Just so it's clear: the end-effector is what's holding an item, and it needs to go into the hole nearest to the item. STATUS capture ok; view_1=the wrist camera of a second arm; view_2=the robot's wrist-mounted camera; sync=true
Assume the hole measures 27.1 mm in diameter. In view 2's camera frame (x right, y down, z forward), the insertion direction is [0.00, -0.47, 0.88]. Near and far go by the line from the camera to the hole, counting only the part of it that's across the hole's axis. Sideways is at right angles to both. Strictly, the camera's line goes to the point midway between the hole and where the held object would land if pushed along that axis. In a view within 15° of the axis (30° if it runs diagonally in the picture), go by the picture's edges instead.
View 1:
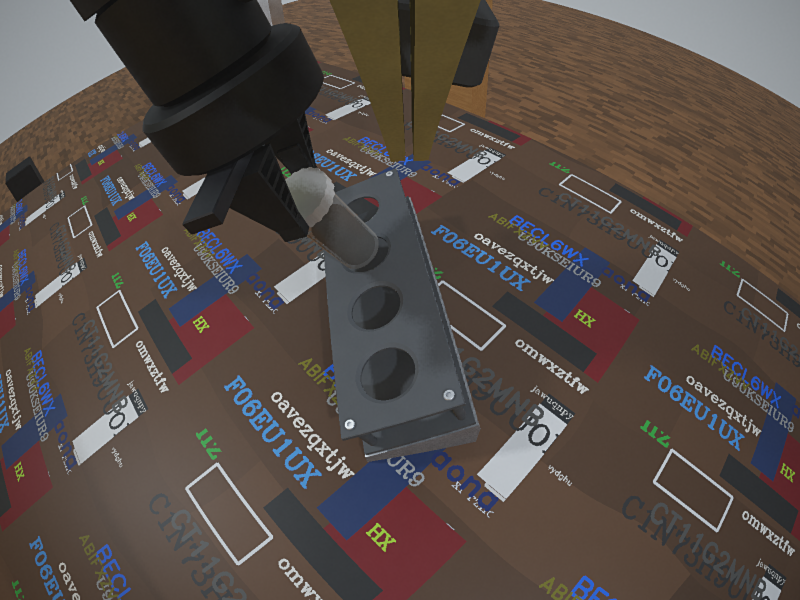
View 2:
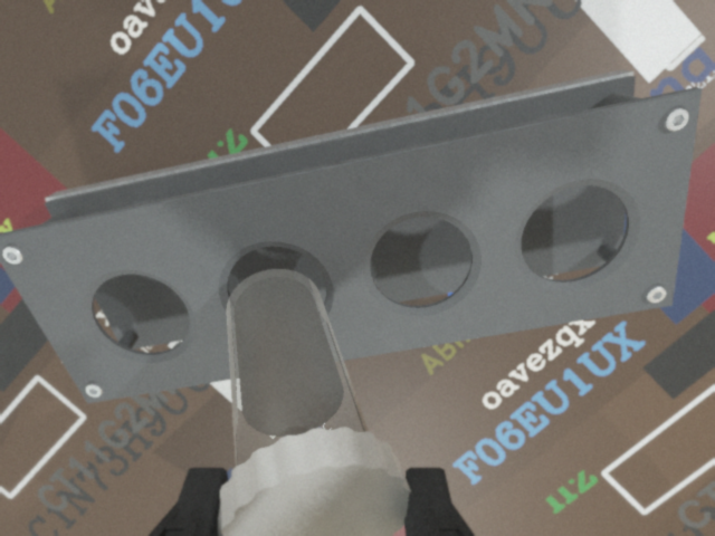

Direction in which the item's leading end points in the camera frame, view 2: [-0.24, -0.52, 0.82]
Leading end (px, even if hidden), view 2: (274, 307)
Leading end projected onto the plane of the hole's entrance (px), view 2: (276, 301)
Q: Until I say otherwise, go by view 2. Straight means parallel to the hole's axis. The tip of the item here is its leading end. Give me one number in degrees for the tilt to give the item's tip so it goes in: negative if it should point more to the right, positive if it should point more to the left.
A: -15°
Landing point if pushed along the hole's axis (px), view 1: (361, 252)
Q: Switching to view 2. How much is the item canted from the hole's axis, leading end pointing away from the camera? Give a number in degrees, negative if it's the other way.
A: -1
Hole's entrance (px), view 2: (276, 293)
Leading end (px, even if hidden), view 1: (359, 249)
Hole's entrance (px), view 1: (365, 252)
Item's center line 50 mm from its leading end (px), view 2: (307, 469)
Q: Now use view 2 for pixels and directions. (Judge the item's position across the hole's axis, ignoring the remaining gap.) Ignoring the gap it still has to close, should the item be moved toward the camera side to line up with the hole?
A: Yes
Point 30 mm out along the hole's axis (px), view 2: (258, 364)
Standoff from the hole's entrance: 3.0 mm
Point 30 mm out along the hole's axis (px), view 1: (344, 216)
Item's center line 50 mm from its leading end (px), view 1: (311, 206)
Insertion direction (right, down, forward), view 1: [0.32, 0.55, 0.77]
